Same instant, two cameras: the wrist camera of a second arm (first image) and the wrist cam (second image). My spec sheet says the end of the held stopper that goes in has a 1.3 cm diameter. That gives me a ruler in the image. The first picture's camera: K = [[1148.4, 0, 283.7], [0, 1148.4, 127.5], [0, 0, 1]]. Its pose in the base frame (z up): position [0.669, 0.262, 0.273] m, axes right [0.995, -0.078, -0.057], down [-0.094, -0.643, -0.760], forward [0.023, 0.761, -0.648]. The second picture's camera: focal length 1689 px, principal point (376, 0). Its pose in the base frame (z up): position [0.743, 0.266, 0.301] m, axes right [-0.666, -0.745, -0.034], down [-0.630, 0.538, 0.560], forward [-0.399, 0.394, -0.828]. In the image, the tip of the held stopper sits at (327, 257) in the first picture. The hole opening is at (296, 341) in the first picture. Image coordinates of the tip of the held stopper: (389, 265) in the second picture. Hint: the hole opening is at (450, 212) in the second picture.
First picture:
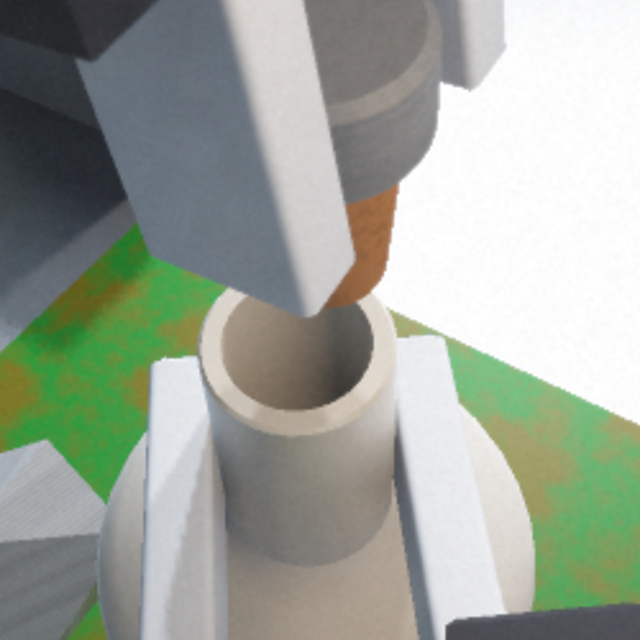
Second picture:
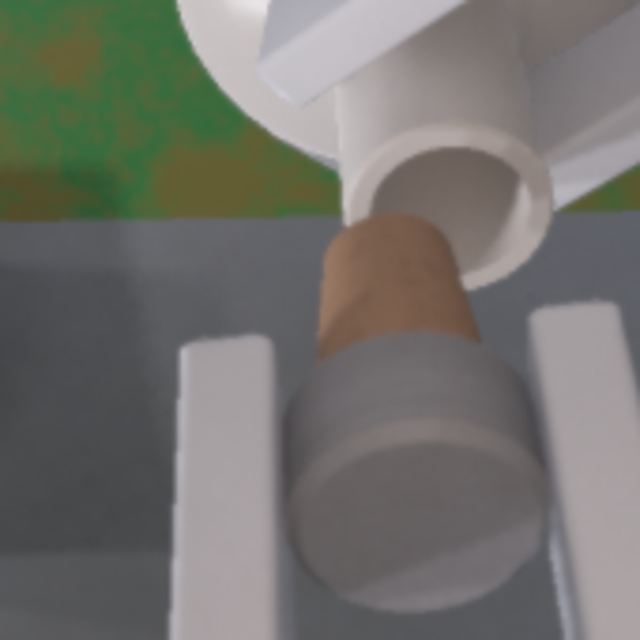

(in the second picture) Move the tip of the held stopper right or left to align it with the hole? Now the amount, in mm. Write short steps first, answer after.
Tip at (389, 265), hole at (450, 212)
Gap along the axis ≈ 6.1 mm
Pushed straight in, it lands at (384, 218)
Its miss has a component of 65.8 px left
Scale that way ≈ 11.87 px/mm
Offset = 65.8 / 11.87 = 5.5 mm
So: 5.5 mm right
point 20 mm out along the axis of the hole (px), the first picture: (284, 198)
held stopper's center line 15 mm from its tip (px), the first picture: (320, 142)
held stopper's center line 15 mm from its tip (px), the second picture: (404, 395)
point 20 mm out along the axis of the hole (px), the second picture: (475, 377)
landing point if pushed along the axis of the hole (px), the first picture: (329, 297)

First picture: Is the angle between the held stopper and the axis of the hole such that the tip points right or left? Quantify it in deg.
1 degree right

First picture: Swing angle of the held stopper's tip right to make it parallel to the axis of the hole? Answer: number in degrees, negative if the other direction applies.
-1
